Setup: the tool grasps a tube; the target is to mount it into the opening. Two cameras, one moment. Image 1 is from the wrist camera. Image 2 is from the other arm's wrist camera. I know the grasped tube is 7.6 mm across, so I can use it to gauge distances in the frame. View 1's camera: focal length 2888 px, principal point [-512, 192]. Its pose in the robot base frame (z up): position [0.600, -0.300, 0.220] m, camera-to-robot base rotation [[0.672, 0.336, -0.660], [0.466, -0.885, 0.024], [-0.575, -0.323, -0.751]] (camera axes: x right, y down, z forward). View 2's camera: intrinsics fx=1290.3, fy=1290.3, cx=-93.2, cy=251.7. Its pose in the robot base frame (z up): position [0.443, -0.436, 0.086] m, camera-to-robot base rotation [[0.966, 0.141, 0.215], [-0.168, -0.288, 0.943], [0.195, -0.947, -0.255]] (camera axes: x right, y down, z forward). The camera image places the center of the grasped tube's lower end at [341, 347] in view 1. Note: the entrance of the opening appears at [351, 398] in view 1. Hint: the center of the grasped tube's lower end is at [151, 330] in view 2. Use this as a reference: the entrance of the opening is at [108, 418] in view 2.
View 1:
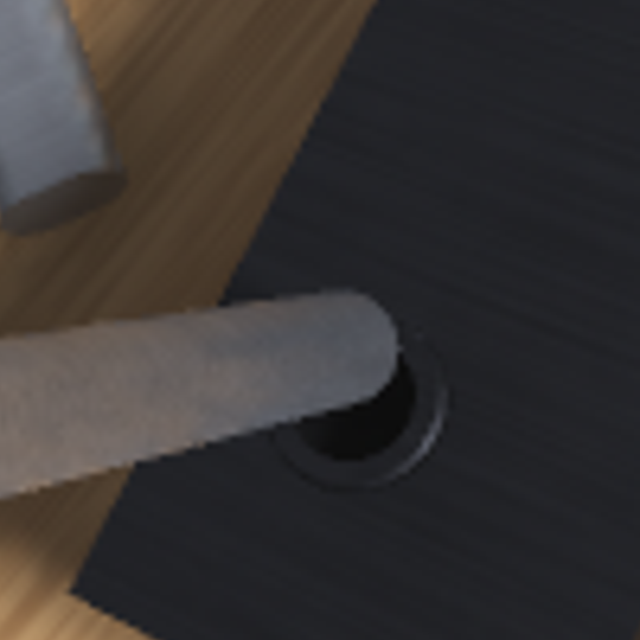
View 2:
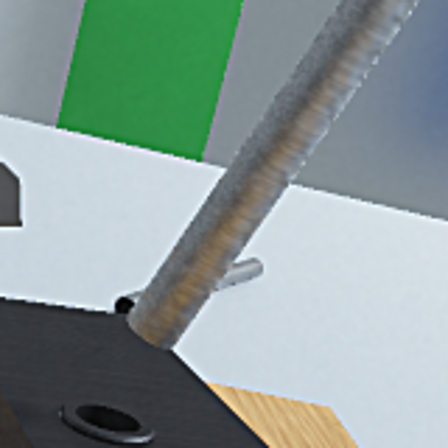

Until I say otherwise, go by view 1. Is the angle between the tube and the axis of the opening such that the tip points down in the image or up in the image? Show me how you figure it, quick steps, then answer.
Tip at [341, 347]
50 mm back along its center line: [85, 399]
If it were straight, that would be at [15, 86]
The difference has a component of 300.5 px down in the image
At about 17.39 px/mm, that's 300.5 / 17.39 = 17.3 mm
Its tail end leans asin(17.3 / 50) = 20° that way, so its tip points up in the image
Answer: up
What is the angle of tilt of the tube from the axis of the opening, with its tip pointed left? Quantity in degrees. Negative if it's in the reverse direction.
1
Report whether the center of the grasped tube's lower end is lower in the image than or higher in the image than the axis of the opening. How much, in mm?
lower, 0.8 mm
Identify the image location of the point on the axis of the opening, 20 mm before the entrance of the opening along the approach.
[246, 317]
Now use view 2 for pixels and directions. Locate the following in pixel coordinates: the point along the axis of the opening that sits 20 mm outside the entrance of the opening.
[143, 281]
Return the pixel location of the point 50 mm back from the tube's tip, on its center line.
[369, 15]
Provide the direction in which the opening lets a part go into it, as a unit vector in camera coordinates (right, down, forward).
[-0.19, 0.95, 0.26]
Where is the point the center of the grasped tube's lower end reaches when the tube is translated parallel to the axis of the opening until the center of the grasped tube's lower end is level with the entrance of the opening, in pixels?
[128, 416]
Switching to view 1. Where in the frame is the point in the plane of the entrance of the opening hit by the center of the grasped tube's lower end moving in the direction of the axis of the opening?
[405, 399]
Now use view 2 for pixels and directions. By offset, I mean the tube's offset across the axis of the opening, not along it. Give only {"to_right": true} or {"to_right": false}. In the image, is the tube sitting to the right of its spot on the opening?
{"to_right": true}
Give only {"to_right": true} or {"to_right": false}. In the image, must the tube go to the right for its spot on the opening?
{"to_right": false}
